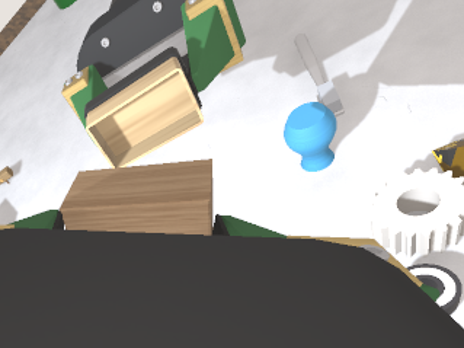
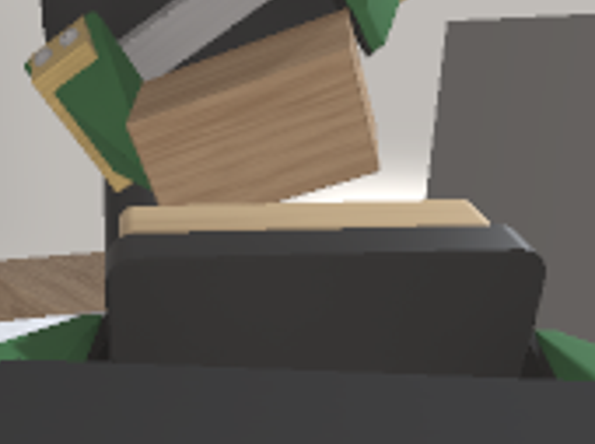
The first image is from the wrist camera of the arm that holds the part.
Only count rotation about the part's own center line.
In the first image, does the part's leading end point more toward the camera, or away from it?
Away
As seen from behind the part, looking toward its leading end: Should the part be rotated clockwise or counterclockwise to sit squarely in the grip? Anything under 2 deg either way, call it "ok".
Clockwise
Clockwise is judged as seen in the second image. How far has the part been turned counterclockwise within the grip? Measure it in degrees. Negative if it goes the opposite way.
-12.4
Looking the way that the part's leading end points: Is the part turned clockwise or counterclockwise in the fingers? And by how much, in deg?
Counterclockwise, 12.4 deg
